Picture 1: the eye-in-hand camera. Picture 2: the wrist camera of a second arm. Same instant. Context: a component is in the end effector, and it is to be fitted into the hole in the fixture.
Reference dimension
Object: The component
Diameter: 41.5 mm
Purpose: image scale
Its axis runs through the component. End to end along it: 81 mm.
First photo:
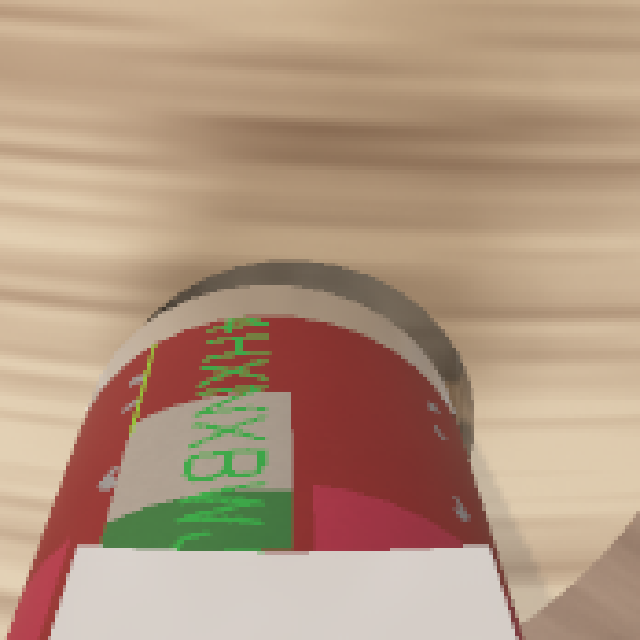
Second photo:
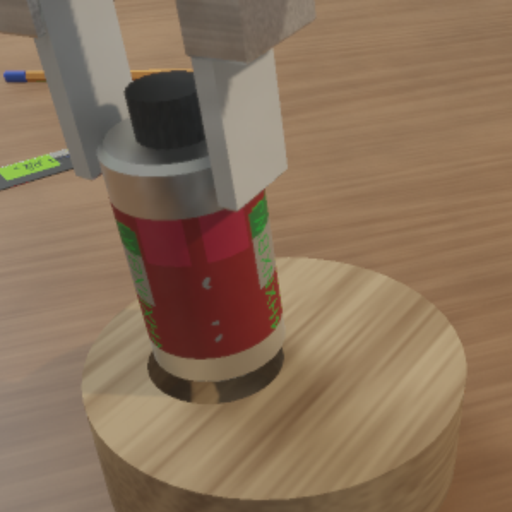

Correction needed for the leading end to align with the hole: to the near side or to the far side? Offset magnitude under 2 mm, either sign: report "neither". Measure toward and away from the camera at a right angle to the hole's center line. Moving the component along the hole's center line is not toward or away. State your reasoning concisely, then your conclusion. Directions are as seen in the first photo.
The first photo: leading end at [270, 442], hole at [291, 430]
The second photo: leading end at [220, 343], hole at [216, 359]
Let g be the gap along the axis, d the offset away from the first photo's camera, and s the offset to the right in the first photo
s ≈ -2.3 mm
In the first photo it looks 1.6 mm out along the axis: 0.44 g + 0.9 d + 0.02 s = 1.6
In the second photo it looks 4.8 mm out along the axis: 0.79 g + 0.43 d - 0.44 s = 4.8
Solving: g = 5.2 mm, d = -0.7 mm
Answer: neither
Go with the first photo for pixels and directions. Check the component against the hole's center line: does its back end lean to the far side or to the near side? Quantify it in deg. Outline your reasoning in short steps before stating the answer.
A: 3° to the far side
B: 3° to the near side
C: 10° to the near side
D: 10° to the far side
Leading end at [270, 442]
20 mm back along its center line: [268, 541]
If it were straight, that would be at [260, 531]
The difference has a component of 9.6 px to the far side
At about 8.37 px/mm, that's 9.6 / 8.37 = 1.1 mm
Its back end leans asin(1.1 / 20) = 3° that way, so its leading end points to the near side
Answer: A
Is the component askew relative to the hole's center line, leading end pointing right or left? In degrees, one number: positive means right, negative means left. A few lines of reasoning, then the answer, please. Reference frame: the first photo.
Leading end at [270, 442]
20 mm back along its center line: [268, 541]
If it were straight, that would be at [260, 531]
The difference has a component of 8.9 px right
At about 10.39 px/mm, that's 8.9 / 10.39 = 0.9 mm
Its back end leans asin(0.9 / 20) = 3° that way, so its leading end points left
Answer: -3
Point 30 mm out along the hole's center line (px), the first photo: [281, 564]
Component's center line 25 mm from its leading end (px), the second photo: [206, 276]
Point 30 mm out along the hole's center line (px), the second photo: [205, 278]
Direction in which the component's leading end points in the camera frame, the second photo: [0.07, 0.74, 0.67]
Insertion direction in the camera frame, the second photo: [0.00, 0.74, 0.67]
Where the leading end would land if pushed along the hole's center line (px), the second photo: [222, 356]
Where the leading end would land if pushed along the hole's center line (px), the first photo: [272, 424]
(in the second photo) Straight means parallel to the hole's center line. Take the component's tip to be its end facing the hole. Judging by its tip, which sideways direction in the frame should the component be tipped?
Left
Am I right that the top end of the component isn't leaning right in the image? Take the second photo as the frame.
Yes
